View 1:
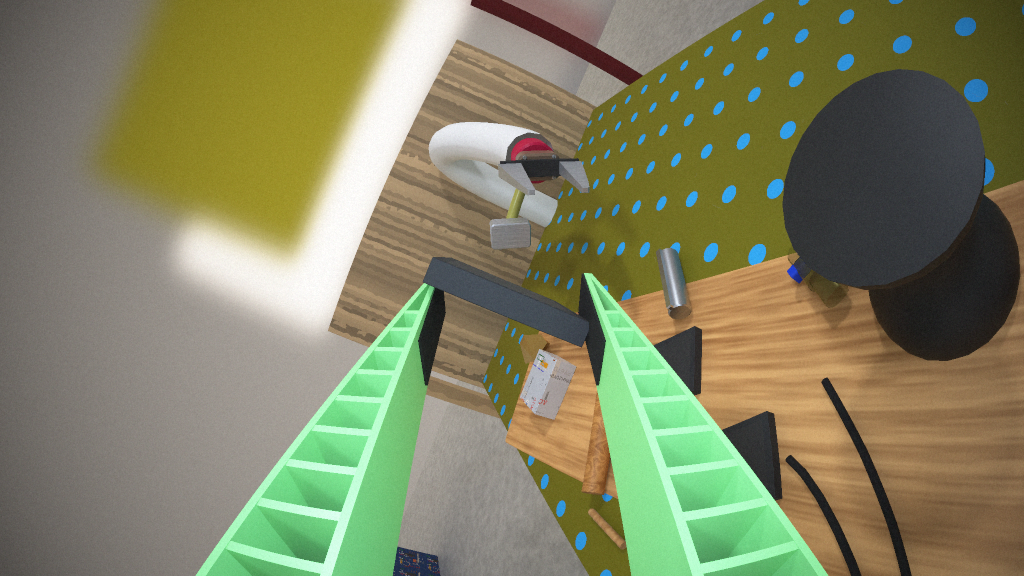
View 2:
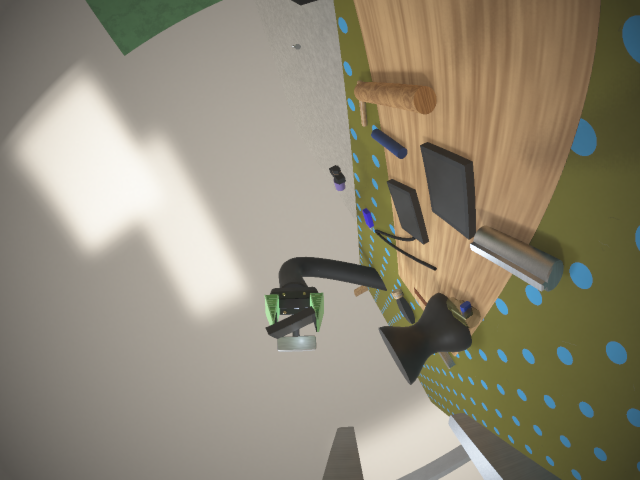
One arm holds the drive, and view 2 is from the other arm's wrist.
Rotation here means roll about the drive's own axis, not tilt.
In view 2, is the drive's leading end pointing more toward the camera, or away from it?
toward
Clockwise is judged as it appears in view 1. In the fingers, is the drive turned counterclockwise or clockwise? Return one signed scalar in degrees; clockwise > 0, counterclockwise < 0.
23
